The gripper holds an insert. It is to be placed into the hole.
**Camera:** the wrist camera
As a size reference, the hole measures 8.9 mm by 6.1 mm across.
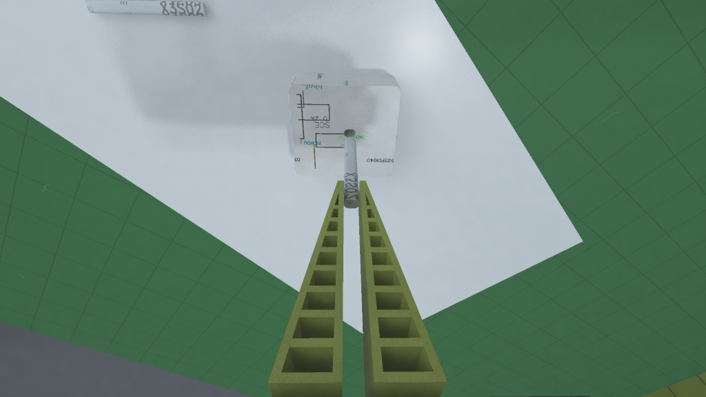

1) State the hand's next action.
It's lined up and straight, so guide it straight in.
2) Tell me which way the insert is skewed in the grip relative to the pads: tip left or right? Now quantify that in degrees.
0°
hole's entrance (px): (349, 133)
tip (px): (350, 141)
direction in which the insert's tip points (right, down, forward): [-0.02, -0.57, 0.82]
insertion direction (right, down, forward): [-0.02, -0.57, 0.82]
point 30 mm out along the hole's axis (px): (350, 151)
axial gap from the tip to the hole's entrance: 0.0140 m
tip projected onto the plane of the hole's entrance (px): (349, 133)
